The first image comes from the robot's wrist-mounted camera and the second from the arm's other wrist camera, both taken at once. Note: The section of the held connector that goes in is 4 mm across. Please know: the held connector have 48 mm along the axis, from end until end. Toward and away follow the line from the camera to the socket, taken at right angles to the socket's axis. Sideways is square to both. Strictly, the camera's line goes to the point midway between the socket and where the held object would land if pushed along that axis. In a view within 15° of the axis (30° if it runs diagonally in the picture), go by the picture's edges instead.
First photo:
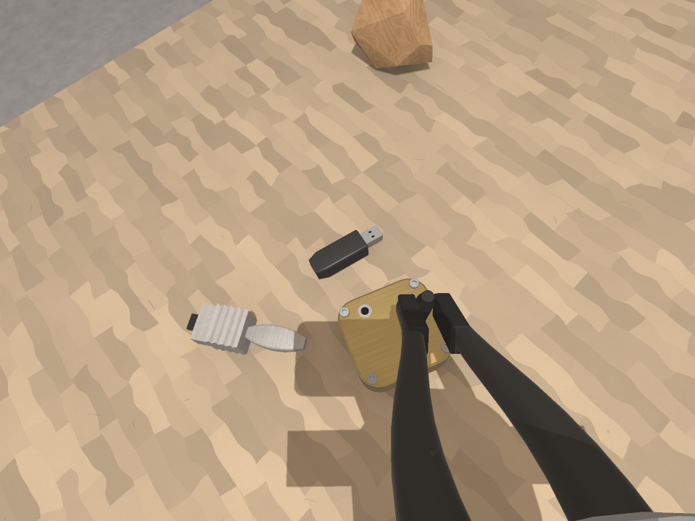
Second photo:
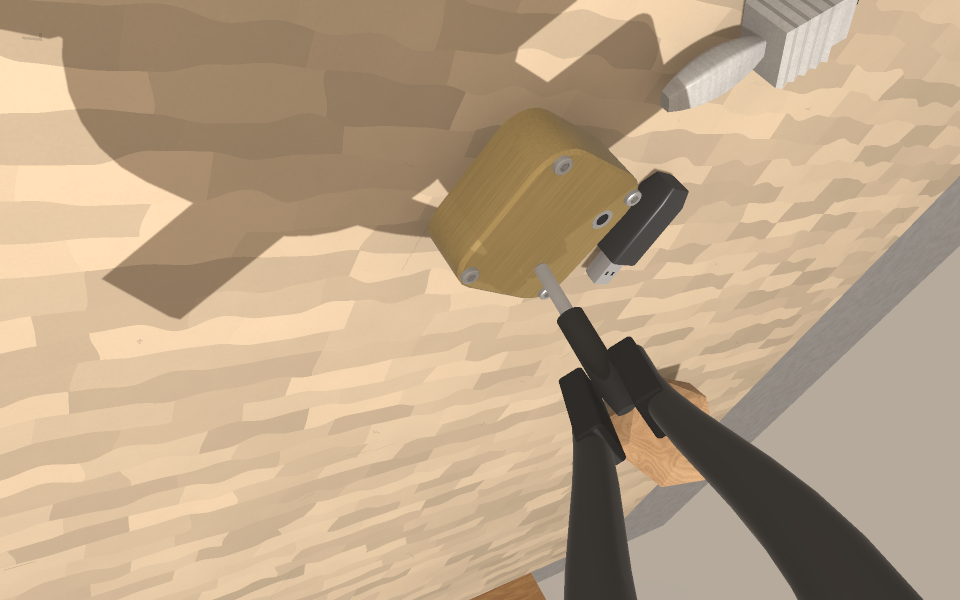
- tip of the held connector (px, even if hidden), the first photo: x=411, y=329
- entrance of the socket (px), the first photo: x=364, y=310
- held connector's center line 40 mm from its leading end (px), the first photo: x=424, y=302
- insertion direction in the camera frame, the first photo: [0.09, 0.42, 0.91]
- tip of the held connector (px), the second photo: x=539, y=266
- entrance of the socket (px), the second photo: x=602, y=219
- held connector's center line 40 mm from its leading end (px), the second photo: x=610, y=383
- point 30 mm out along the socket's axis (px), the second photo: x=663, y=290
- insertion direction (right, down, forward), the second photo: [-0.48, -0.71, 0.52]
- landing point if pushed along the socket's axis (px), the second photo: x=526, y=248
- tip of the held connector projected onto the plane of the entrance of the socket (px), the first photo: x=411, y=333
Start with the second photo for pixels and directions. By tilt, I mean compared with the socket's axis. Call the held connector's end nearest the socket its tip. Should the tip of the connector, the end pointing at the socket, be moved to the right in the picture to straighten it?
No
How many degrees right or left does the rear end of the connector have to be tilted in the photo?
5° right.
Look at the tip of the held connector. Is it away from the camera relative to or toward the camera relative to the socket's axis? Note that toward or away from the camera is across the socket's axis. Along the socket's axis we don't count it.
toward
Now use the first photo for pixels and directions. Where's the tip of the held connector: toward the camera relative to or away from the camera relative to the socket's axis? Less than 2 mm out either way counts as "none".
toward
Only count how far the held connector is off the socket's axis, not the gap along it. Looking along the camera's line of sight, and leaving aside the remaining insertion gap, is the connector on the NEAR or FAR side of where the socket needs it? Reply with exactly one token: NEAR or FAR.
NEAR
